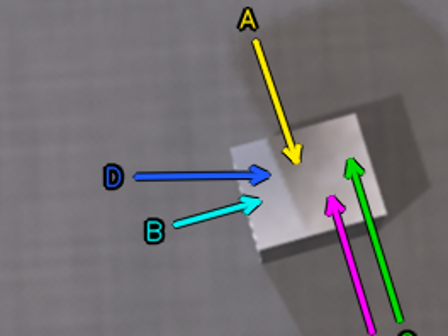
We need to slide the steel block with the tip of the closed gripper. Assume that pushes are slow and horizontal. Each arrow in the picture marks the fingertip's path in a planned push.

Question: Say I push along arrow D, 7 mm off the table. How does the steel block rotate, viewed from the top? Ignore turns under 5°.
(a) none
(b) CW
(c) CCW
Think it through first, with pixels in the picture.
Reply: The push goes from [136, 176] to [266, 174].
In the picture, it goes mostly right.
The center of mass is at [306, 191].
The push's line passes above the center of mass.
Pushing right, above the center of mass, turns it clockwise.
Answer: b
